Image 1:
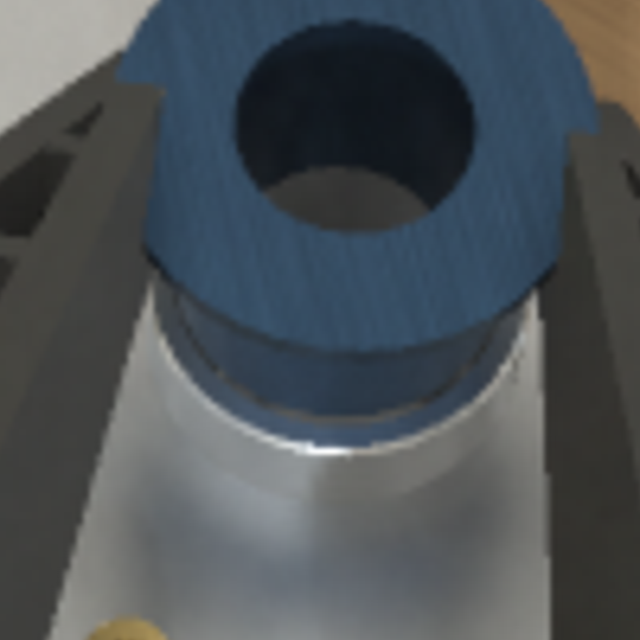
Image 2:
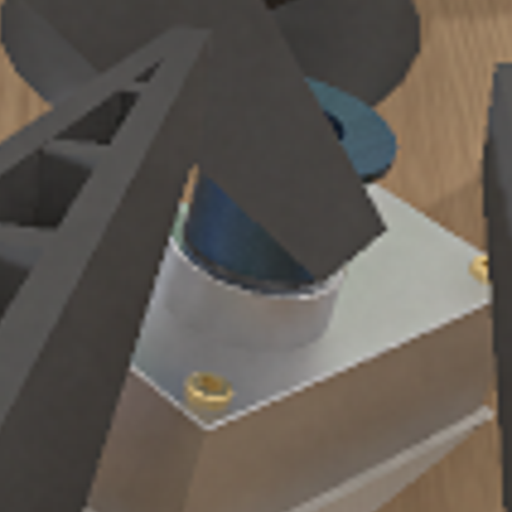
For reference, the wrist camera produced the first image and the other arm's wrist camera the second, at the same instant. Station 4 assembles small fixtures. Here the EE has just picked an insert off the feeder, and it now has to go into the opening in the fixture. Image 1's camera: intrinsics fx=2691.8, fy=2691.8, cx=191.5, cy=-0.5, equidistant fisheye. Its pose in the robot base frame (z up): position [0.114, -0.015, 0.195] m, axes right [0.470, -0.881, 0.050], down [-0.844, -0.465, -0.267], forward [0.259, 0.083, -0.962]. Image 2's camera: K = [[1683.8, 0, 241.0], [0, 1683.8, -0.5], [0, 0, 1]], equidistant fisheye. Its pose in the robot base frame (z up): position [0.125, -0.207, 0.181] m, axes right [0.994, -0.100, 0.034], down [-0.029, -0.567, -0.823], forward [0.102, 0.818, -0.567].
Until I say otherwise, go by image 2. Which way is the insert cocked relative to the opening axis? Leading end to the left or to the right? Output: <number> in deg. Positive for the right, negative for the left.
0
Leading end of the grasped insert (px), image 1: (339, 264)
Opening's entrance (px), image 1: (340, 272)
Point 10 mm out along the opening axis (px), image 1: (346, 209)
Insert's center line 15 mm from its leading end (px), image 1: (350, 167)
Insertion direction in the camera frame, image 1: [0.00, 0.52, 0.85]
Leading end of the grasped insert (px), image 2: (260, 238)
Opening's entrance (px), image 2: (258, 244)
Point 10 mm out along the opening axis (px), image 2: (274, 190)
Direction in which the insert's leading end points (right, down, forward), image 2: [-0.23, 0.89, 0.38]
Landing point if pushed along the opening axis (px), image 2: (258, 244)
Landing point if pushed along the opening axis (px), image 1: (338, 271)
